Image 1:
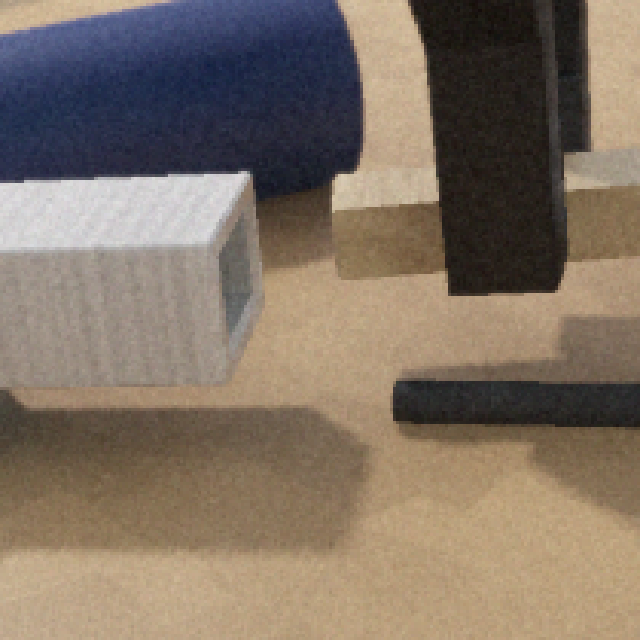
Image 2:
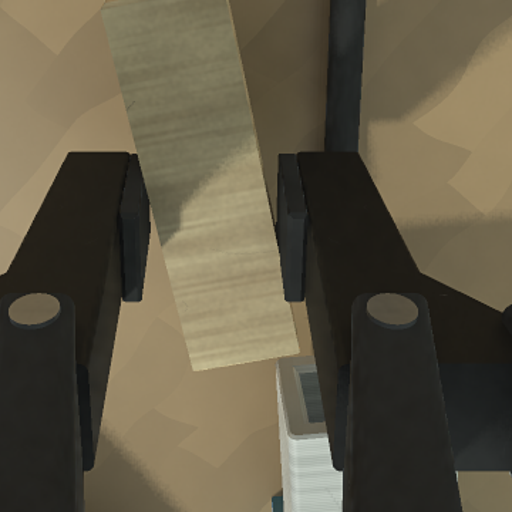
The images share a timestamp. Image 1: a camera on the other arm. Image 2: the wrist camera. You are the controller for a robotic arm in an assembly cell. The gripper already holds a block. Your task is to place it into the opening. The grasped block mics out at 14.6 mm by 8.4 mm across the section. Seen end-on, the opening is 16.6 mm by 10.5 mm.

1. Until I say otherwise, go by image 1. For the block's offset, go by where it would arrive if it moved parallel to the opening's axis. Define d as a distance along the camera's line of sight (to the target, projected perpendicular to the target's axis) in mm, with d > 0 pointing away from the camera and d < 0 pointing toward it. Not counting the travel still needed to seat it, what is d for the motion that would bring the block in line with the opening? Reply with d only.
-15.1
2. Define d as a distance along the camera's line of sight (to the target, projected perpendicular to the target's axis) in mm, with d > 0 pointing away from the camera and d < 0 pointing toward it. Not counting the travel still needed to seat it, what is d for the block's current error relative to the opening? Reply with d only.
15.1
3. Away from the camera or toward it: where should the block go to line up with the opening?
Toward it
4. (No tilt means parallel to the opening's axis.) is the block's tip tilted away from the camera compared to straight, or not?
no
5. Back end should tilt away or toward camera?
toward
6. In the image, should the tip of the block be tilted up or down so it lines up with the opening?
up
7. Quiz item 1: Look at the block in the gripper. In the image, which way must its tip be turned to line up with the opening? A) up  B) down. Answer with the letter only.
A
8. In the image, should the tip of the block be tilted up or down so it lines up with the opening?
up
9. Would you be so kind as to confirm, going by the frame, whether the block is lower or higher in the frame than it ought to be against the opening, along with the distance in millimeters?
Higher, 5.3 mm
